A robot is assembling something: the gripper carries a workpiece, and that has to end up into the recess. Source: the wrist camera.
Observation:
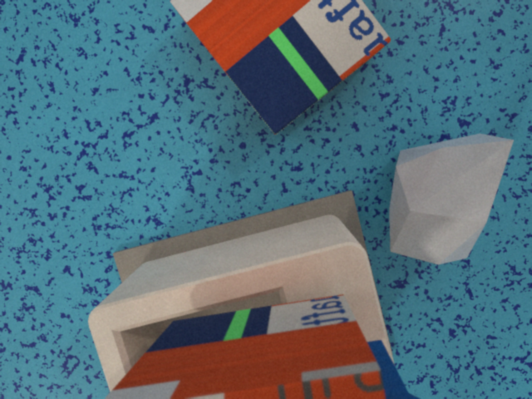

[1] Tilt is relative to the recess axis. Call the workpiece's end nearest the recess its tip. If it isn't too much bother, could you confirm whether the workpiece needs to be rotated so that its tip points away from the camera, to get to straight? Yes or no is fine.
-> No
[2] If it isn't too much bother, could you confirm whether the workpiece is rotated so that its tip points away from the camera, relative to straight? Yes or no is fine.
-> Yes
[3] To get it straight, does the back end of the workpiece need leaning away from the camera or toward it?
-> Away from the camera
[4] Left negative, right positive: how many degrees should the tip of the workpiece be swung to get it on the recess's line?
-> -3°
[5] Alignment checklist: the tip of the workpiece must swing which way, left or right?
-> left
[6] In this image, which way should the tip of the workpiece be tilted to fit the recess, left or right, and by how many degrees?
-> Left, 3 degrees
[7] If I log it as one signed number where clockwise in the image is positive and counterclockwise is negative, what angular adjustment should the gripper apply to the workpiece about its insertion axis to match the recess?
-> -5°
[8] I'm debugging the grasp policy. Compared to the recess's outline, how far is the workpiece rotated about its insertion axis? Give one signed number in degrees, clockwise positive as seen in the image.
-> 5°
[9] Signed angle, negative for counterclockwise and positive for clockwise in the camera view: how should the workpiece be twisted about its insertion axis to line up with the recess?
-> -5°
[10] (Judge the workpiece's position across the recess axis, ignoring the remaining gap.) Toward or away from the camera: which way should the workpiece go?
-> Away from the camera
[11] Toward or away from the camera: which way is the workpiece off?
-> Toward the camera
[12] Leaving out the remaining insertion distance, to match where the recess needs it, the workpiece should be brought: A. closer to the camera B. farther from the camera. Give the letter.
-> B
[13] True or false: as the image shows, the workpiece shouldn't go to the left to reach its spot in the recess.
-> False
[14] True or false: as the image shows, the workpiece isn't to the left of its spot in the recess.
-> True
